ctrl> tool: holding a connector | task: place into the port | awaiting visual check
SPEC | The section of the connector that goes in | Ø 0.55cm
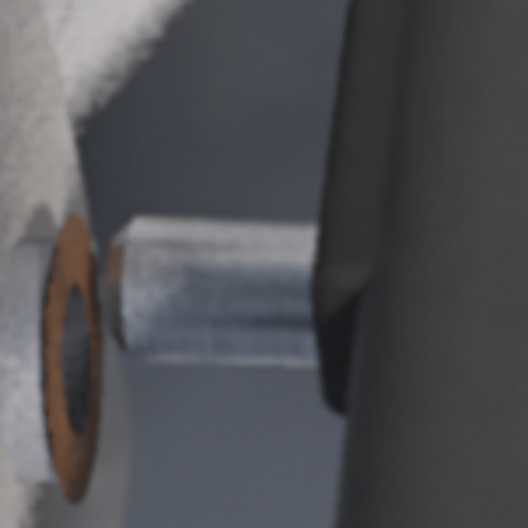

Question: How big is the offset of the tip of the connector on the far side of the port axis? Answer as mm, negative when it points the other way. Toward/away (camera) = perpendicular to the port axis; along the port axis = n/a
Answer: 2.2
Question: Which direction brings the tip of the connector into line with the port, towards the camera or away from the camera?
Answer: towards
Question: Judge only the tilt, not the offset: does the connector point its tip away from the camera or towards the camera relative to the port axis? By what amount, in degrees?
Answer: away, 2°
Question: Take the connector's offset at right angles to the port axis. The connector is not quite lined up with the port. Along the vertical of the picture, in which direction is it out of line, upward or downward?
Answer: Upward
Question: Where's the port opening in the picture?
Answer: (75, 359)
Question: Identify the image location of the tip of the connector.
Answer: (115, 287)
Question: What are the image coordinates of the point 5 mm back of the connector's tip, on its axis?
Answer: (246, 290)
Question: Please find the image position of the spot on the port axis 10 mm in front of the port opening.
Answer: (344, 357)
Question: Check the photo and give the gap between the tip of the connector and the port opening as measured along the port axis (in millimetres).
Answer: 1.1 mm
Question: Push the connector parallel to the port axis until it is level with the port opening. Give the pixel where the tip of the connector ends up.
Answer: (85, 288)
